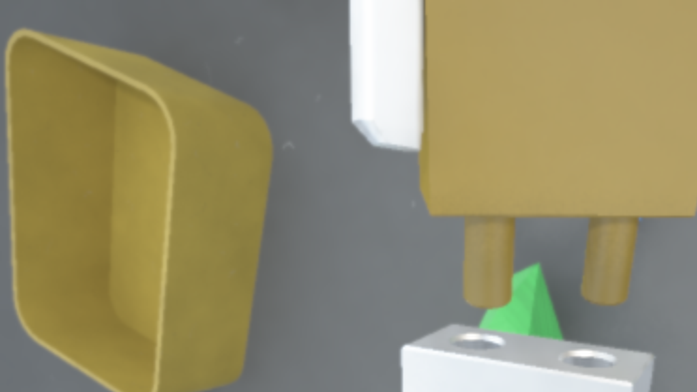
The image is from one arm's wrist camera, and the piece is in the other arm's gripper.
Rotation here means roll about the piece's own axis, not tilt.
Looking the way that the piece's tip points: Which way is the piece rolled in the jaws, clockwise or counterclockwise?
Clockwise
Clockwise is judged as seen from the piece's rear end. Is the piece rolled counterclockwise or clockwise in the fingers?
Clockwise
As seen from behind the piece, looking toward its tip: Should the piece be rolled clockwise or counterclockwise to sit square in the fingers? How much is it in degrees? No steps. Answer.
Counterclockwise, 22°
